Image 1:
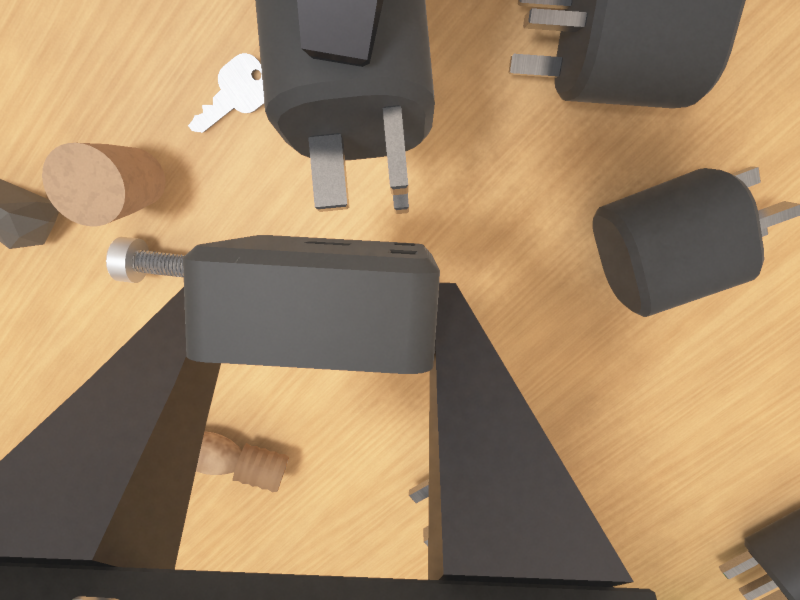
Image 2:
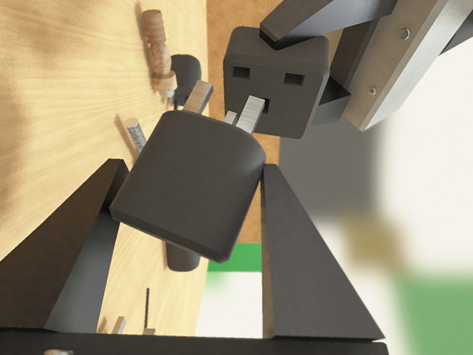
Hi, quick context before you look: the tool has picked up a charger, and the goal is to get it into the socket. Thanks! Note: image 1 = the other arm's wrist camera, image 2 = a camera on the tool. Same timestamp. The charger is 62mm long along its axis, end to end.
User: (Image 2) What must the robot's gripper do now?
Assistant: Swing the charger's rear end 11° right and 10° closer to the camera, pivoting on its tip. Move the charger 12.5 mm right and 2.6 mm closer to the camera. Then guide it straight in.
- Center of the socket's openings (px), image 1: (361, 245)
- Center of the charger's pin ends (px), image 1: (362, 206)
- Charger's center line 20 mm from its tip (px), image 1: (355, 126)
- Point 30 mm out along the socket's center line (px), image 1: (366, 102)
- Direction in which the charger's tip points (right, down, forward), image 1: [0.09, 1.00, -0.01]
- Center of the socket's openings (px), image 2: (264, 93)
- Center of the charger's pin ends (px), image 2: (232, 106)
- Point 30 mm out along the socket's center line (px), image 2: (255, 148)
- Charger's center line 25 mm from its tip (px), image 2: (209, 155)
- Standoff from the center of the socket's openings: 8.5 mm
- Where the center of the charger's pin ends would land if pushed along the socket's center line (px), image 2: (236, 92)
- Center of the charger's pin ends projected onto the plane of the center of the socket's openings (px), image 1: (361, 241)
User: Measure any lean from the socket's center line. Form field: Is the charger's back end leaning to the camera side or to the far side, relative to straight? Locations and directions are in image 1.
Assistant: The back end leans 12° to the far side.
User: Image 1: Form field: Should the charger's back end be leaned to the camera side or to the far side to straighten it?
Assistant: The back end should be leaned 12° to the camera side.
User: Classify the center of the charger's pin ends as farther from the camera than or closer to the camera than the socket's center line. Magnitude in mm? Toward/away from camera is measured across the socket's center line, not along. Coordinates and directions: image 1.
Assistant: 12.8 mm farther
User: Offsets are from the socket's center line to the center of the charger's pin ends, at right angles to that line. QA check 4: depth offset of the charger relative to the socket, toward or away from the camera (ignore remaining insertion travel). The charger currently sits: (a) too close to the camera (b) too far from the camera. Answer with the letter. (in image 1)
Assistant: b
